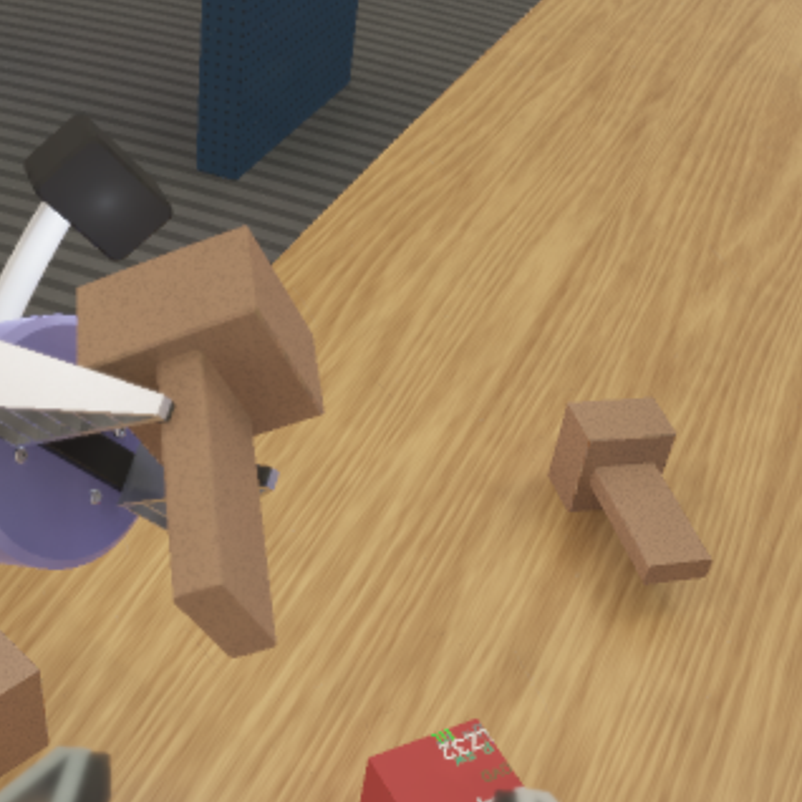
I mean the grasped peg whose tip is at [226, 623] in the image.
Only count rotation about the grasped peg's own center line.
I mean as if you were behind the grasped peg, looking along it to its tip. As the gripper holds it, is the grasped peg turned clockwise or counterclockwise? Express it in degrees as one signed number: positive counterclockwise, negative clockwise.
16
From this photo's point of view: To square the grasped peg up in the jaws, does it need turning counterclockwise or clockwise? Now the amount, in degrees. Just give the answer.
16 deg counterclockwise
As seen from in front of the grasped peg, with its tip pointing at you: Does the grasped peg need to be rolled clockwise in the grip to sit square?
no
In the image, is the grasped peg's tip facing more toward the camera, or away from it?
toward
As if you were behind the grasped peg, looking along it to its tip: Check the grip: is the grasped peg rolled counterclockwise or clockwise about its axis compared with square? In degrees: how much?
16 deg counterclockwise
